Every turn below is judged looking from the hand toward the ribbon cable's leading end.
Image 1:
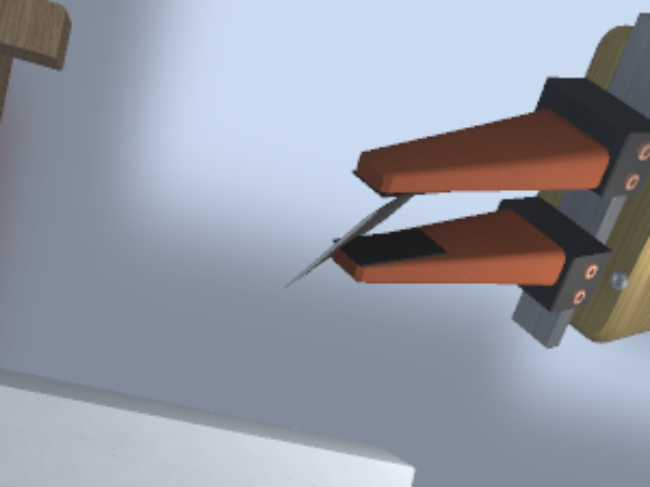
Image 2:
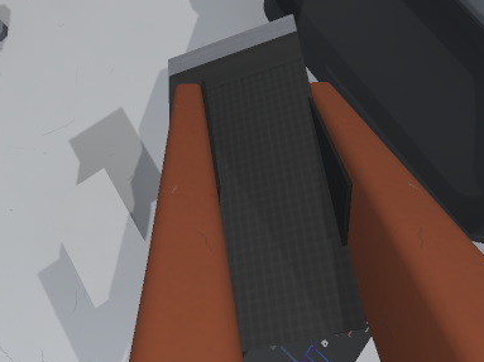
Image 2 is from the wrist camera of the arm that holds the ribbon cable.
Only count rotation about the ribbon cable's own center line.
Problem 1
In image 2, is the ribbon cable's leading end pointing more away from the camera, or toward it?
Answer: away
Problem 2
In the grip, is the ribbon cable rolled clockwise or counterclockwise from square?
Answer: counterclockwise
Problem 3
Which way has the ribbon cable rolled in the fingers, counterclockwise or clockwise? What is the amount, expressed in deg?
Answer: 29 deg counterclockwise
